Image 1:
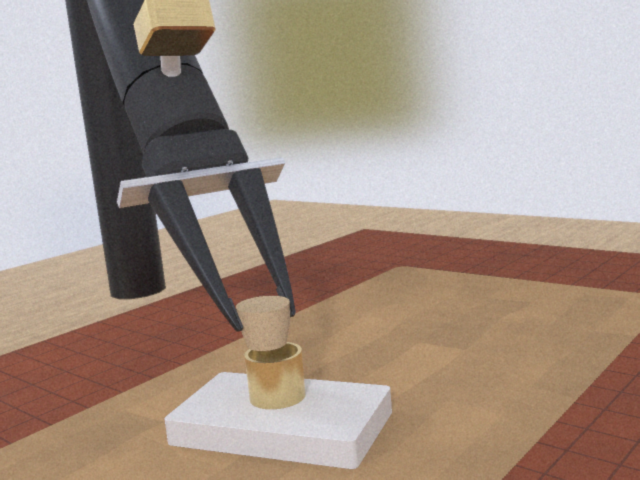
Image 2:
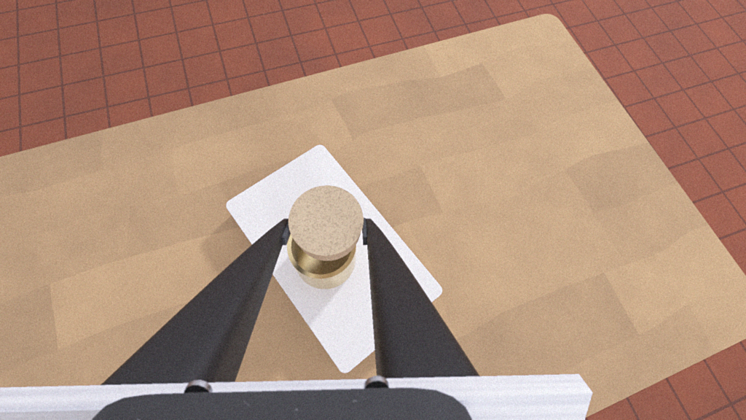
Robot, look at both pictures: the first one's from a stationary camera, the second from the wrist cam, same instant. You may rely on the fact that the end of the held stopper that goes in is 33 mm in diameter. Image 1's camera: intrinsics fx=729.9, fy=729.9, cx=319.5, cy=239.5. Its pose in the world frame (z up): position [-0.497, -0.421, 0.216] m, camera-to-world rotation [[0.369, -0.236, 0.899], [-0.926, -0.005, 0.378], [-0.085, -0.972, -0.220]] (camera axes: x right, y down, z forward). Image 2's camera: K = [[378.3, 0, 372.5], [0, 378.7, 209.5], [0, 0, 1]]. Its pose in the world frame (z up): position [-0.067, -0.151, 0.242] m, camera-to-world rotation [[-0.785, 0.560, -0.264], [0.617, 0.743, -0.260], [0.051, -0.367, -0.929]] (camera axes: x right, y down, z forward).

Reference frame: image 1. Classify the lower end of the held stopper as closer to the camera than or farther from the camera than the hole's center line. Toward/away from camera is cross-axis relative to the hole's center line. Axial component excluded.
closer
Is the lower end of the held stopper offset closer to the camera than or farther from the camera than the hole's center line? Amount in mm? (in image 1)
closer, 3.7 mm
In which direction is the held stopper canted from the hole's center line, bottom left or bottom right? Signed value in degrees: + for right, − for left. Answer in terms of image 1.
0
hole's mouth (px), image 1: (273, 352)
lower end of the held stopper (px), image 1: (267, 343)
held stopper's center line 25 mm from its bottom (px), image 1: (263, 307)
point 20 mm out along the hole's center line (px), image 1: (270, 323)
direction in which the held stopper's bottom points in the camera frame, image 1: [0.09, 0.97, 0.22]
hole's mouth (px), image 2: (321, 244)
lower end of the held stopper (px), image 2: (329, 236)
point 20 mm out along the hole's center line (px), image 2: (318, 233)
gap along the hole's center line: 7.8 mm
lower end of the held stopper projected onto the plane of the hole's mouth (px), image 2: (330, 241)
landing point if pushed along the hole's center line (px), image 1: (268, 354)
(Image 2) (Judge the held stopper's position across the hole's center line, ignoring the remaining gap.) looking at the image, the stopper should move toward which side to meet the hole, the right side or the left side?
the left side
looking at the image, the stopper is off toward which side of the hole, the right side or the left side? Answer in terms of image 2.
the right side
